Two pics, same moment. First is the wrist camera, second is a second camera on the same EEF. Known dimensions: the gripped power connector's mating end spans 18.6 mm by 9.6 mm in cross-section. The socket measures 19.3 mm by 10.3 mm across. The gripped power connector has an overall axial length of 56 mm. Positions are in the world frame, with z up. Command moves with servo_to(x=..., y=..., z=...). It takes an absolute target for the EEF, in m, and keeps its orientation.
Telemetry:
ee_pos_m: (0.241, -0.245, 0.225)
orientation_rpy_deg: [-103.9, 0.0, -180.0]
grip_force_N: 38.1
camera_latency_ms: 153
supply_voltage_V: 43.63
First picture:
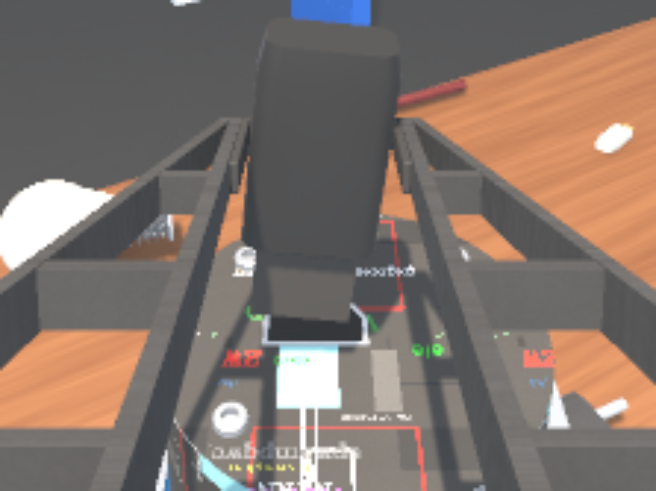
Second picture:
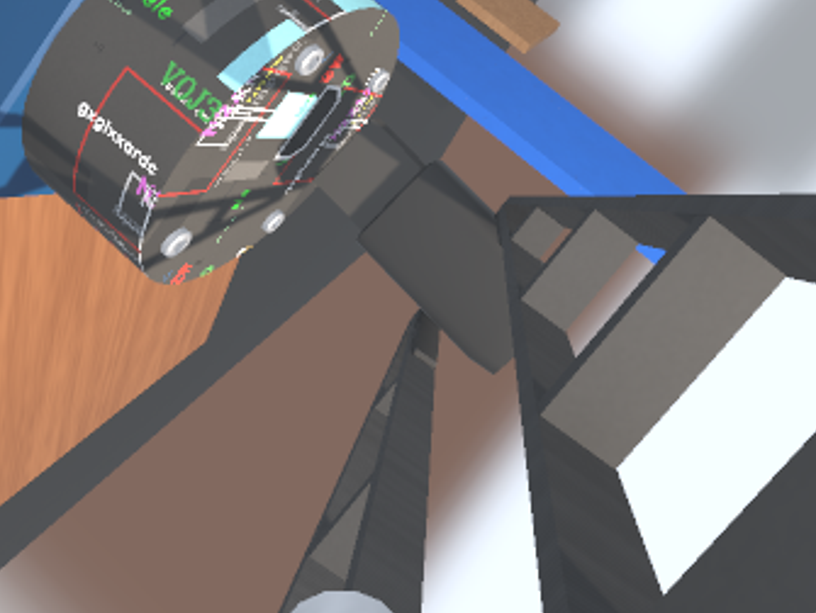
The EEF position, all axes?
(0.241, -0.245, 0.225)
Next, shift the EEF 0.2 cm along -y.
servo_to(x=0.241, y=-0.247, z=0.225)
